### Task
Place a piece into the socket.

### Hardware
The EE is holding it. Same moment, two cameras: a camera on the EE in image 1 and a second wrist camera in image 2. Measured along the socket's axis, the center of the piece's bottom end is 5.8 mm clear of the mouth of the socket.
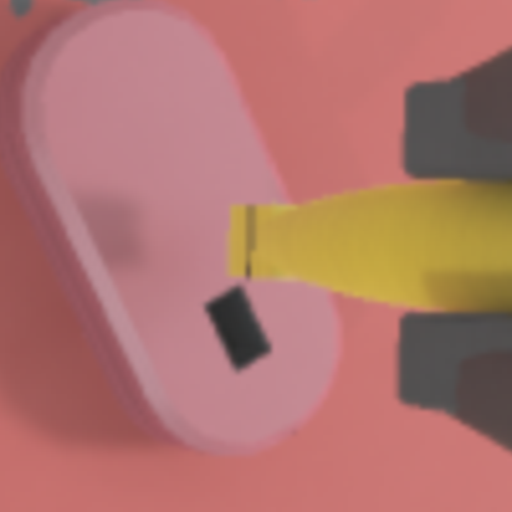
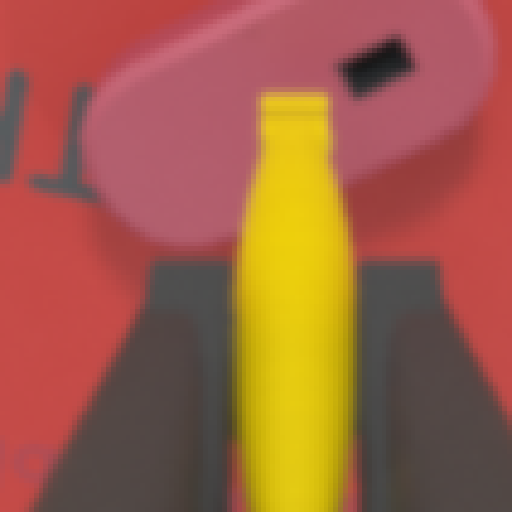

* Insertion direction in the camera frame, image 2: [0.03, -0.35, 0.94]
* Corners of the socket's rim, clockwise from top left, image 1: (206, 306), (239, 286), (269, 349), (236, 369)
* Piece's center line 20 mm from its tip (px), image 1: (354, 243)
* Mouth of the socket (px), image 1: (238, 328)
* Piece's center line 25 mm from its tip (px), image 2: (294, 238)
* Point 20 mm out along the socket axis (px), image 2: (379, 147)

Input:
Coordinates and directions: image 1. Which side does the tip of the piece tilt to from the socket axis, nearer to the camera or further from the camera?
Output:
Further
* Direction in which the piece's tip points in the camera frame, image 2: [0.00, -0.40, 0.92]
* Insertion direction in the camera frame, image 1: [-0.47, 0.01, 0.88]
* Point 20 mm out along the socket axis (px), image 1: (352, 334)
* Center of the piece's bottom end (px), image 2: (294, 111)
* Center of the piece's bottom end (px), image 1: (246, 240)

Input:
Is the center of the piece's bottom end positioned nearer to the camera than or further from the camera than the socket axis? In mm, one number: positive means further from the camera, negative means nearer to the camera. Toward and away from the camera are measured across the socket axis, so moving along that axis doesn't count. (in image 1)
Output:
-2

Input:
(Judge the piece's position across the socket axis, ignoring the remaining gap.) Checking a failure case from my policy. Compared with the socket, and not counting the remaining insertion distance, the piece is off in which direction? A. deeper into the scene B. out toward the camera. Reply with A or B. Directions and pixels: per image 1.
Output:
B
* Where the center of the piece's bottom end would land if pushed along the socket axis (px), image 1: (216, 242)
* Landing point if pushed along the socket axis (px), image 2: (296, 89)
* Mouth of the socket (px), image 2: (376, 67)

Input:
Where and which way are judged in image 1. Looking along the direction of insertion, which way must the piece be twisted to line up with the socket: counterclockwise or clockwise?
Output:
counterclockwise

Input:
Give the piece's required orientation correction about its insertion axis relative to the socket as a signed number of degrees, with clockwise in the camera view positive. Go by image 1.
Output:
-28.4°

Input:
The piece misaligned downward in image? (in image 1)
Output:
No

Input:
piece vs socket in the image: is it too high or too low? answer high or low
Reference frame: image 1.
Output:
high
